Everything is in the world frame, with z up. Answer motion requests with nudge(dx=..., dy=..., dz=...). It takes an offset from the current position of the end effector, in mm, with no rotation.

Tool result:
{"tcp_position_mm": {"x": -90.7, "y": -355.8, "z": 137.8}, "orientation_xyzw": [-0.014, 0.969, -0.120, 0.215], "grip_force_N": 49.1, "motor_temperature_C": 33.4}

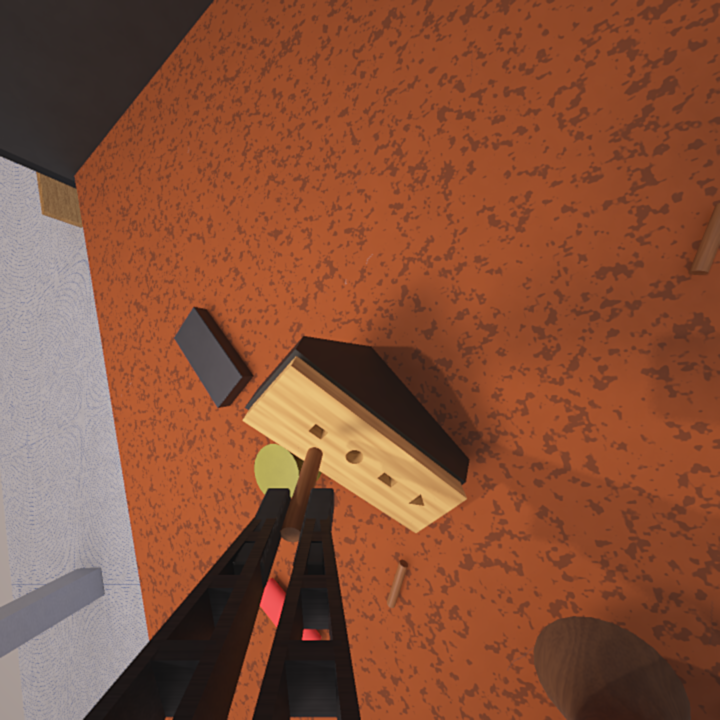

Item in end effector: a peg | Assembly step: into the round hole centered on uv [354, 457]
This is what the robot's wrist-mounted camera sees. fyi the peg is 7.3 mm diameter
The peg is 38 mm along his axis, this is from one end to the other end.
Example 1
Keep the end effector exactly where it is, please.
nudge(dx=0.0, dy=0.0, dz=0.0)
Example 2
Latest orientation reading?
[-0.014, 0.969, -0.120, 0.215]
